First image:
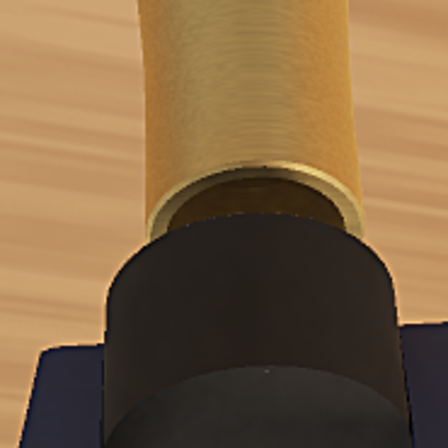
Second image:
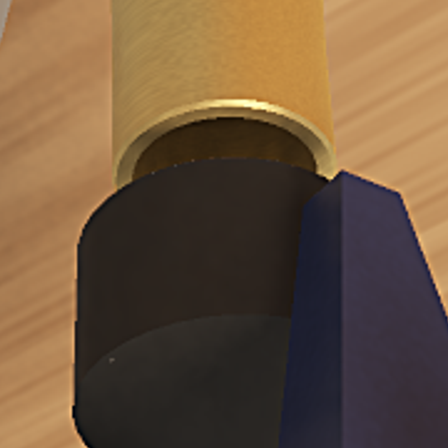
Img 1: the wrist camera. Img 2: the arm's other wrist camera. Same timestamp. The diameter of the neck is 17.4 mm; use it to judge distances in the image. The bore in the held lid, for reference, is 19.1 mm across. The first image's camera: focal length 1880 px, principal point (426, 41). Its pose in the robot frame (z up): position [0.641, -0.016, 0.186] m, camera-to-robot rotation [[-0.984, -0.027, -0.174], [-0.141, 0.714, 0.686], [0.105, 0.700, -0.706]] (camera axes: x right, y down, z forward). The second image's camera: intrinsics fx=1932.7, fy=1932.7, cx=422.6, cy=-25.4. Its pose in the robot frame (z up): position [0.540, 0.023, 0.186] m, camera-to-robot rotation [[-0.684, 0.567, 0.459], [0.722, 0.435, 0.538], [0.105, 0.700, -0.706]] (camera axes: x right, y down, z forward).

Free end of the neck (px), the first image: (256, 236)
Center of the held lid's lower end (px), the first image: (251, 304)
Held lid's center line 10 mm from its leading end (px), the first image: (256, 413)
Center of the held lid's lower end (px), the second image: (226, 250)
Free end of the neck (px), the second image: (225, 178)
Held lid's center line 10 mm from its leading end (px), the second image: (231, 361)
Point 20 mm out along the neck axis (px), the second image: (234, 399)
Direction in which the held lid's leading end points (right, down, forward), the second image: [-0.10, -0.70, 0.71]
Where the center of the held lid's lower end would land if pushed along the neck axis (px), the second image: (224, 184)
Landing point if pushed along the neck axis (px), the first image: (248, 239)
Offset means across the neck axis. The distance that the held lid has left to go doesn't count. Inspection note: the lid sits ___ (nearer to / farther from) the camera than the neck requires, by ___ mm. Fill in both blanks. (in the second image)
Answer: Farther from, 1 mm
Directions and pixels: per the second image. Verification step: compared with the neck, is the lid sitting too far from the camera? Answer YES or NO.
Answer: YES
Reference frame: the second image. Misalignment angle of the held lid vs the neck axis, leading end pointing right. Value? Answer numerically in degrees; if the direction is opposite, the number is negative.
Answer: 0
